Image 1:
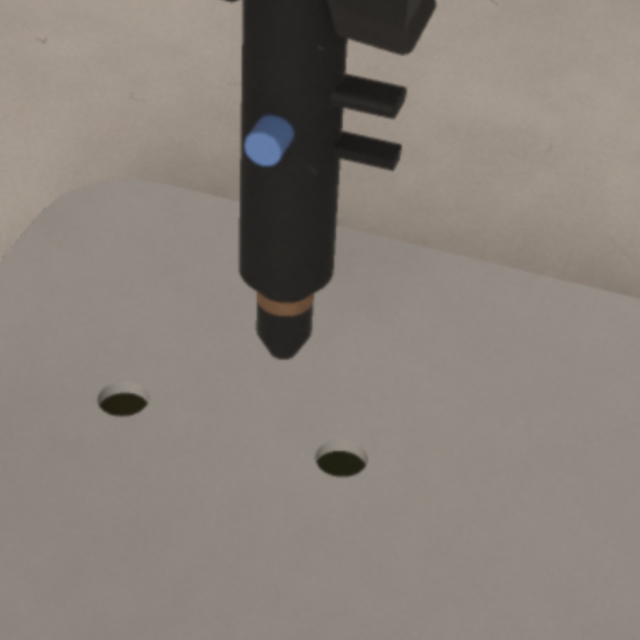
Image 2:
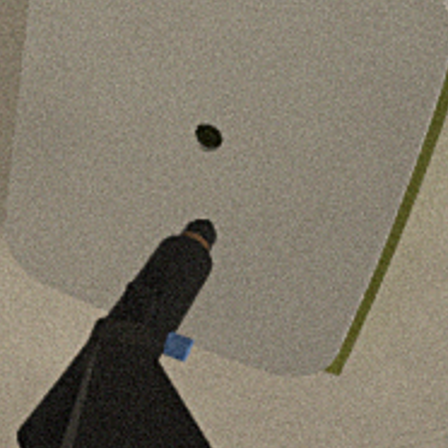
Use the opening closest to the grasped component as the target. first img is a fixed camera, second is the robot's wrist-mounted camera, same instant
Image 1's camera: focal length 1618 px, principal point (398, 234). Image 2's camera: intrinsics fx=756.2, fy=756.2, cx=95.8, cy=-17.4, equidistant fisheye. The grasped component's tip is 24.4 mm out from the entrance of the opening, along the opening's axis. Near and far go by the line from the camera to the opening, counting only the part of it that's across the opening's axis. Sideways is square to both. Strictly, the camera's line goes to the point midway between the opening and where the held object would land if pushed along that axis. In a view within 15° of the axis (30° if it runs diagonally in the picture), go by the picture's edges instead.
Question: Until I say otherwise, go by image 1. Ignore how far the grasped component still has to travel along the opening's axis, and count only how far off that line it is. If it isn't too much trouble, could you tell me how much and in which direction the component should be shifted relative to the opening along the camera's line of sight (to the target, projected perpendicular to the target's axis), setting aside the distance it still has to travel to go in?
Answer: 6.9 mm away from the camera

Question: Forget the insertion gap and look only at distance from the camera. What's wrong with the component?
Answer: Too close to the camera.
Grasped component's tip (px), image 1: (283, 350)
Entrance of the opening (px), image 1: (341, 458)
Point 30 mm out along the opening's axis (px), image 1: (353, 281)
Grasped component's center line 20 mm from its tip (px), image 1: (288, 216)
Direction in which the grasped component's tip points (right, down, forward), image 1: [-0.07, 0.80, 0.60]
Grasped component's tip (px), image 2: (205, 225)
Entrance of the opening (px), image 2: (207, 138)
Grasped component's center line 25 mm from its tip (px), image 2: (159, 297)
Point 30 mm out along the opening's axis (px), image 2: (159, 201)
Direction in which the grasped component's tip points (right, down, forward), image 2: [0.43, -0.23, 0.87]
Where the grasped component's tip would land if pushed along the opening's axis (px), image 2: (239, 171)
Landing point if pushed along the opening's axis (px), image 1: (278, 493)
